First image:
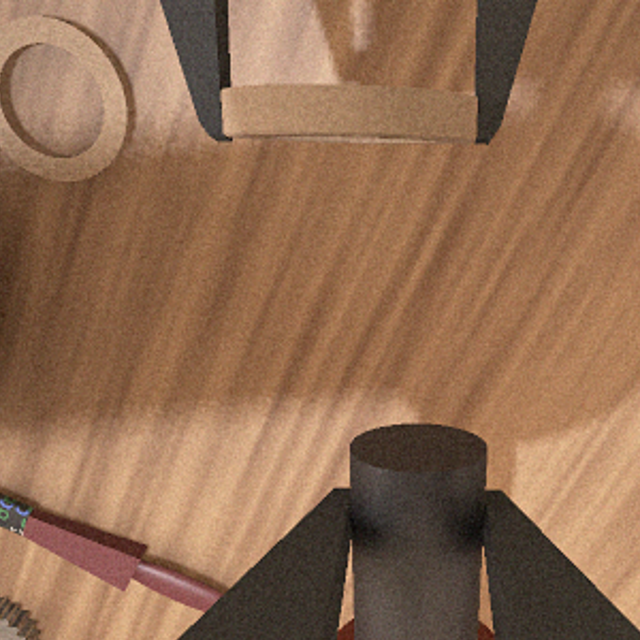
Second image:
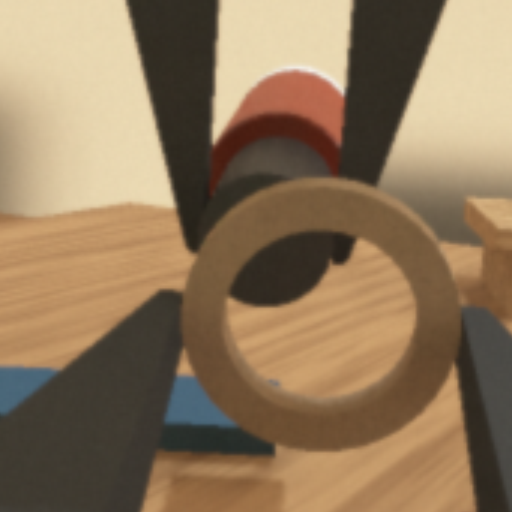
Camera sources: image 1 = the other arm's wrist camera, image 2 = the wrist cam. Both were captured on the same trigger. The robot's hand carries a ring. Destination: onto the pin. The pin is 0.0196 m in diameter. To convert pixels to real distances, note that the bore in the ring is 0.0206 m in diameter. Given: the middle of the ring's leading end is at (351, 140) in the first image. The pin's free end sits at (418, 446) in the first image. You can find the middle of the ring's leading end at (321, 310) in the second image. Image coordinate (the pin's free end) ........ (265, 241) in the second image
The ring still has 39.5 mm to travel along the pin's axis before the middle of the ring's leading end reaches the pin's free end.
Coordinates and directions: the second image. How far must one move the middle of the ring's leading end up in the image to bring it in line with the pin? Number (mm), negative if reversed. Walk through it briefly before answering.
Leading end at (321, 310), pin at (265, 241)
Gap along the axis ≈ 39.5 mm
Pushed straight on, it lands at (325, 227)
Its miss has a component of 14.9 px up in the image
Scale that way ≈ 6.89 px/mm
Offset = 14.9 / 6.89 = 2.2 mm
So: -2.2
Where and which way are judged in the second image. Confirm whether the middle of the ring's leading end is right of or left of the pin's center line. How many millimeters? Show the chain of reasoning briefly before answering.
Leading end at (321, 310), pin at (265, 241)
Gap along the axis ≈ 39.5 mm
Pushed straight on, it lands at (325, 227)
Its miss has a component of 60.5 px right
Scale that way ≈ 7.02 px/mm
Offset = 60.5 / 7.02 = 8.6 mm
So: Right, 8.6 mm
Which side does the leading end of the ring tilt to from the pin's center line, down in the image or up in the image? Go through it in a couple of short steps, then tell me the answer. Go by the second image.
Leading end at (321, 310)
10 mm back along its center line: (318, 343)
If it were straight, that would be at (319, 339)
The difference has a component of 4.2 px down in the image
At about 9.46 px/mm, that's 4.2 / 9.46 = 0.4 mm
Its tail end leans asin(0.4 / 10) = 2° that way, so its leading end points up in the image
So: Up
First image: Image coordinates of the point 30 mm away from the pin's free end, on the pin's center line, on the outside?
(421, 223)
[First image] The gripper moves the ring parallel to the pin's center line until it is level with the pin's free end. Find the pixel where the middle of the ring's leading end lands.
(357, 452)
